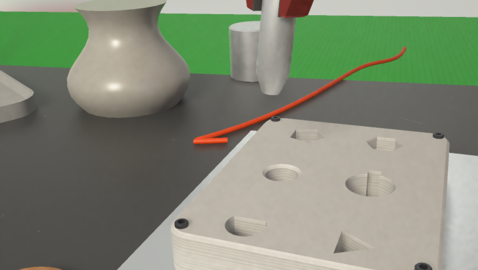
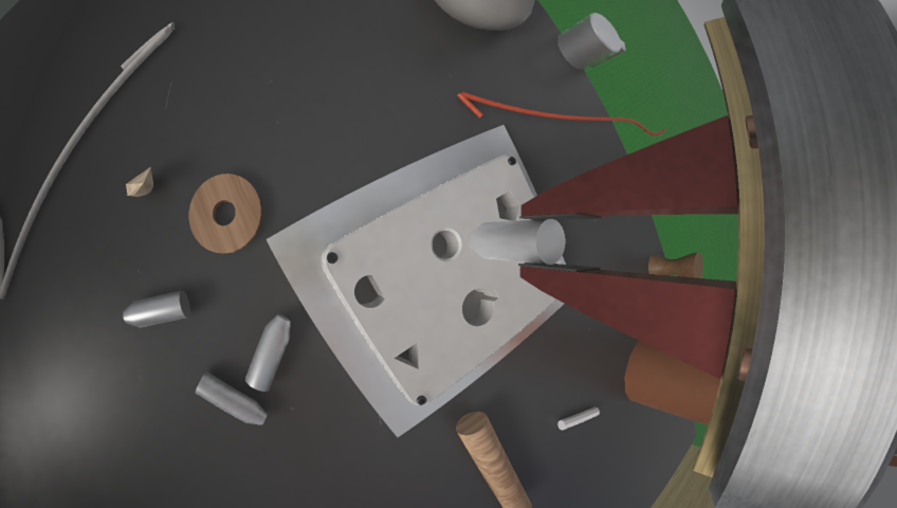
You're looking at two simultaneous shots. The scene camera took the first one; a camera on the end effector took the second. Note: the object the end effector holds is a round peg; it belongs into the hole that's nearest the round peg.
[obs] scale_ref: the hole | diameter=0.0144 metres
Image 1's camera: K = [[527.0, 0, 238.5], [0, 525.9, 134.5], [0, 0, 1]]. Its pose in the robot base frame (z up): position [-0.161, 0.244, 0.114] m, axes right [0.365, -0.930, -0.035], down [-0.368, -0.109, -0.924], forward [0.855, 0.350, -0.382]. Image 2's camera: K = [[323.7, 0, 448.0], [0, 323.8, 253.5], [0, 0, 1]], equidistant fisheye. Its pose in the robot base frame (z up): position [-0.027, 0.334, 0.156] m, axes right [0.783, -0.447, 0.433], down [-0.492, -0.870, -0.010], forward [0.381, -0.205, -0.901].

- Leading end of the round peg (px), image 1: [270, 92]
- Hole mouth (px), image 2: [446, 244]
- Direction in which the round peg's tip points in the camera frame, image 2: [-0.52, -0.04, 0.85]
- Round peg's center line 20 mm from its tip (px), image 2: [510, 240]
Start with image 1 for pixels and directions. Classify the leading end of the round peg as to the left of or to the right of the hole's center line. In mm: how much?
4.3 mm left
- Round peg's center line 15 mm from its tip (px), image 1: [274, 55]
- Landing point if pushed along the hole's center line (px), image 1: [271, 176]
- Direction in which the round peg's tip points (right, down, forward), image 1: [-0.08, 0.93, 0.36]
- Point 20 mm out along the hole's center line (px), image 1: [281, 129]
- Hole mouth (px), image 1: [281, 172]
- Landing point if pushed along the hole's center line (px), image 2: [436, 244]
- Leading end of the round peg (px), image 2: [475, 240]
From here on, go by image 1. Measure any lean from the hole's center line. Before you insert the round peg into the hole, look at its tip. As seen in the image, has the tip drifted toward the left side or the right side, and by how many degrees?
The left side, 6.4 degrees
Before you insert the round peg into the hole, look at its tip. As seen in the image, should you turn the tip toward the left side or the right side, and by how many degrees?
The right side, 6.4 degrees
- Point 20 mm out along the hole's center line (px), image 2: [466, 243]
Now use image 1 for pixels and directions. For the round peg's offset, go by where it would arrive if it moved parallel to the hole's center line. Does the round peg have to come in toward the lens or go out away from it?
out
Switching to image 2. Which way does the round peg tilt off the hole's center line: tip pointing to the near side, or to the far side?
Near side
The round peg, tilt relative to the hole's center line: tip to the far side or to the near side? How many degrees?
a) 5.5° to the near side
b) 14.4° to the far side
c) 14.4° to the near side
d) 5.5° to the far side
a
